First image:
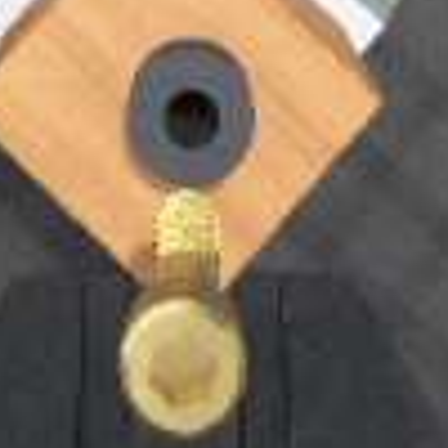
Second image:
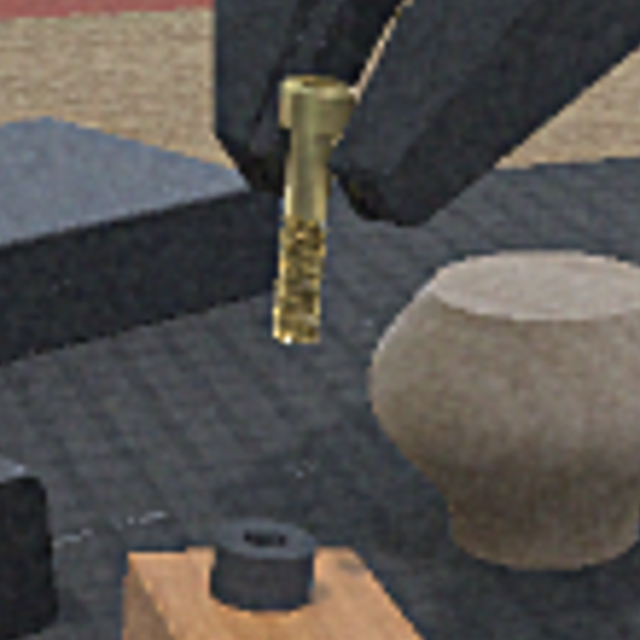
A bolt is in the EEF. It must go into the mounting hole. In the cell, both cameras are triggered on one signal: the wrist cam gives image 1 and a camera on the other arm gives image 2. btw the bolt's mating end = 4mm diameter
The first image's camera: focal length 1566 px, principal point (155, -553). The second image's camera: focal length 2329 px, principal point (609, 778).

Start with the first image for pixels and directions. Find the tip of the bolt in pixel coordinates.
(186, 222)
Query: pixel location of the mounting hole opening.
(191, 119)
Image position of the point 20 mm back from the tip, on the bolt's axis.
(183, 351)
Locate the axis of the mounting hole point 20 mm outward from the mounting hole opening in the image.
(193, 202)
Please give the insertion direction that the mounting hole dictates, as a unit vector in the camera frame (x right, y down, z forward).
[0.01, 0.17, 0.99]
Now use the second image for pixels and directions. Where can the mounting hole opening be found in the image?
(265, 539)
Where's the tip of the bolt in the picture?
(294, 337)
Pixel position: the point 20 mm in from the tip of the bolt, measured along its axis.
(316, 112)
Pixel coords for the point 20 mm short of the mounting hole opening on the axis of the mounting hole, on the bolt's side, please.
(282, 330)
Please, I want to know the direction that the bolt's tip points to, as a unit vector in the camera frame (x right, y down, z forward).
[-0.15, 0.89, 0.43]
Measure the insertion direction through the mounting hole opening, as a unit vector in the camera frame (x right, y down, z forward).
[-0.14, 0.89, 0.43]
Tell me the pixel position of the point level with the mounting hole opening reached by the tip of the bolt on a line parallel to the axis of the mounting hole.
(277, 536)
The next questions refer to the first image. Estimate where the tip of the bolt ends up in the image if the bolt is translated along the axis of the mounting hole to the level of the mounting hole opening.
(185, 139)
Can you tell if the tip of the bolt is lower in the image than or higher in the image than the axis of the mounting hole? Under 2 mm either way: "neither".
neither
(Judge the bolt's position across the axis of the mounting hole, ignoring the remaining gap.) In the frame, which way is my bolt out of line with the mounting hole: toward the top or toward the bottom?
bottom
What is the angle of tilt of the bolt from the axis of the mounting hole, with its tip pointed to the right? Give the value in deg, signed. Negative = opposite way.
1
